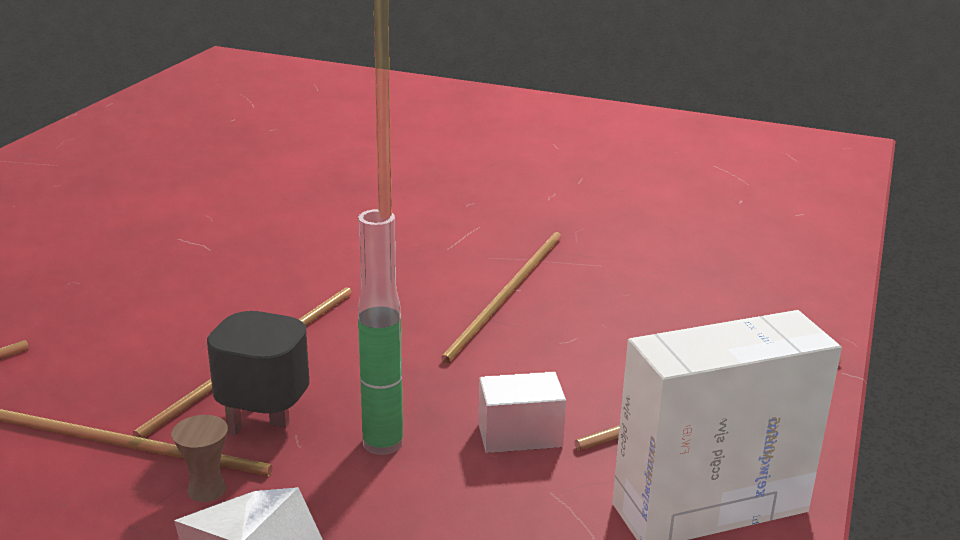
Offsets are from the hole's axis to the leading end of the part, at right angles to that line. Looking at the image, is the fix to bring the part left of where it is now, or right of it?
The fix is to bring it left.

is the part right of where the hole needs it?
yes

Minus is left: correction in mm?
-3.4 mm

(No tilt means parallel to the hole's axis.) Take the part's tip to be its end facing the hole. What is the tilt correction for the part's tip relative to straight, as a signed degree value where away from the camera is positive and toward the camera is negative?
-5.5°

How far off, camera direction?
4.4 mm too close to the camera.
